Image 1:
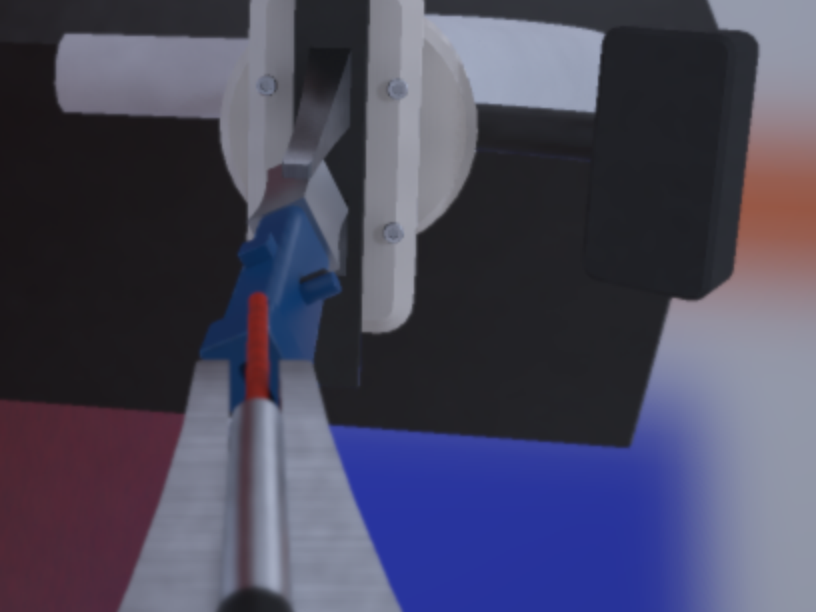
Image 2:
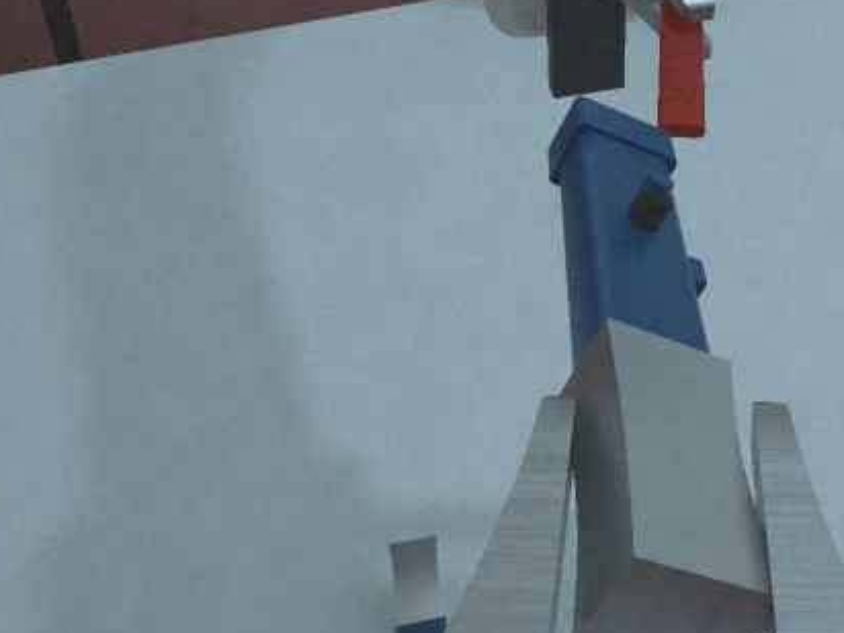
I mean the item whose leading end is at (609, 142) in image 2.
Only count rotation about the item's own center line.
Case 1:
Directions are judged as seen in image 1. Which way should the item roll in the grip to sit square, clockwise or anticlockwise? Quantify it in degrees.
26° clockwise

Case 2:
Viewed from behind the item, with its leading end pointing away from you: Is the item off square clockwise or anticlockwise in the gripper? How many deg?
26° clockwise

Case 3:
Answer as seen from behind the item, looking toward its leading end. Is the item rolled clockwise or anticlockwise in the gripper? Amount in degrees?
26° clockwise
